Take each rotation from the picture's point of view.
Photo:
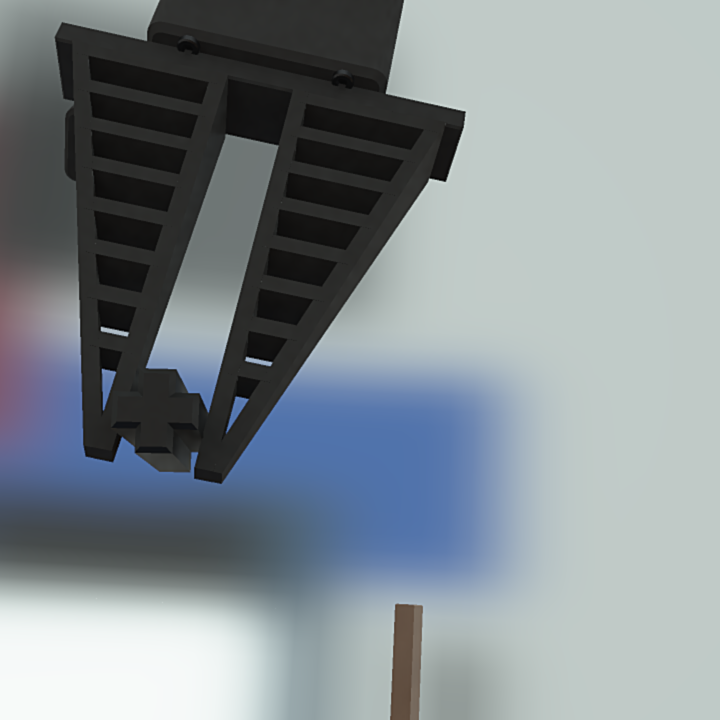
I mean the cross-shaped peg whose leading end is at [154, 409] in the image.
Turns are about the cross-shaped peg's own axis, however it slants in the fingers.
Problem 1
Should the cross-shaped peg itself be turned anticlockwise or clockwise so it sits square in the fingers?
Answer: Clockwise
